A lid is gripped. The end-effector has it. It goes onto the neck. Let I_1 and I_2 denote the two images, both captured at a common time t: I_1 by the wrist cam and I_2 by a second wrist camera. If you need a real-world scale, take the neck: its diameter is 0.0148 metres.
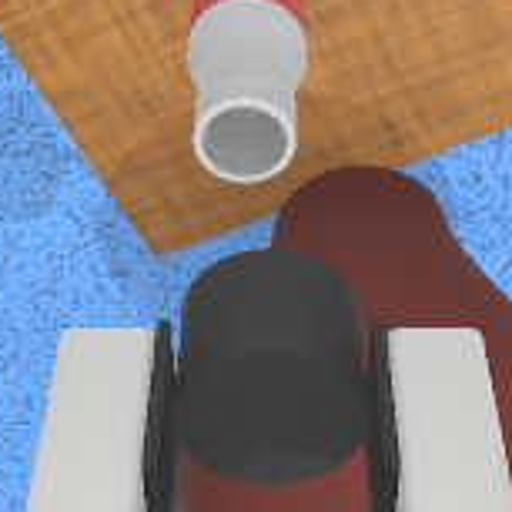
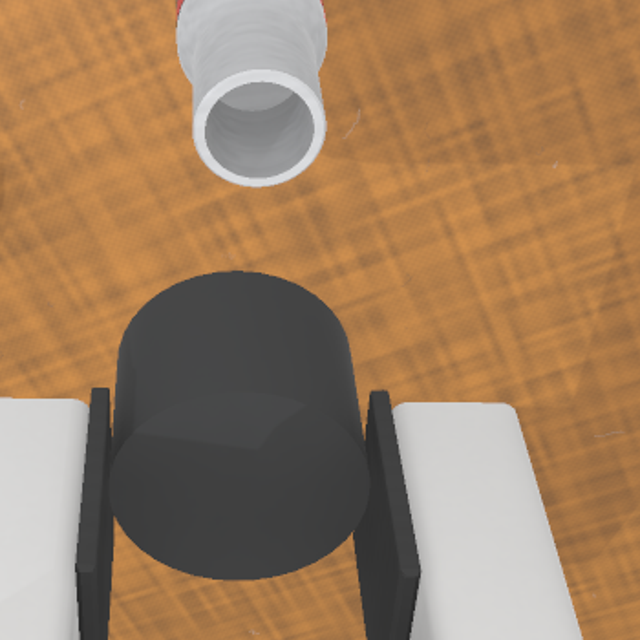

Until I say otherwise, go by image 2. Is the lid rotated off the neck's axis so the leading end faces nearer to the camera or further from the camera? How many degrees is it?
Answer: 0°

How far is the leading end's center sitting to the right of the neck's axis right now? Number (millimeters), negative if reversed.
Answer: -4.0

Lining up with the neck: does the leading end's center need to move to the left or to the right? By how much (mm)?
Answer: 4.0 mm right

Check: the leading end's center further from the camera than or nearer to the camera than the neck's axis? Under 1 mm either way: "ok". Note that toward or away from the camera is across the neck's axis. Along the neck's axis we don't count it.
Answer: further

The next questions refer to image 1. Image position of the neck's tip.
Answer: (244, 142)

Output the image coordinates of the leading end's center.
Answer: (271, 315)

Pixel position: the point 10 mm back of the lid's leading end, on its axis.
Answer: (271, 377)

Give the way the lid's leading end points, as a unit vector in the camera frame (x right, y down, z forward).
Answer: [0.00, -0.61, 0.79]

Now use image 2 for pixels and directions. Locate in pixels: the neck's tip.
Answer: (259, 131)

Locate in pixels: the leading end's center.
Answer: (233, 364)

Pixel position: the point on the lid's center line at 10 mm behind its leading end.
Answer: (236, 439)

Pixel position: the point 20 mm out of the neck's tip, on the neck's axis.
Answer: (267, 229)

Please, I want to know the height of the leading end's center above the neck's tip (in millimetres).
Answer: 38.4

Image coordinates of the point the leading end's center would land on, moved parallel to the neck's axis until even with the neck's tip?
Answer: (224, 150)

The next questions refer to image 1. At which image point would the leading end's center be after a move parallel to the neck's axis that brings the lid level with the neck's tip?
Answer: (271, 128)
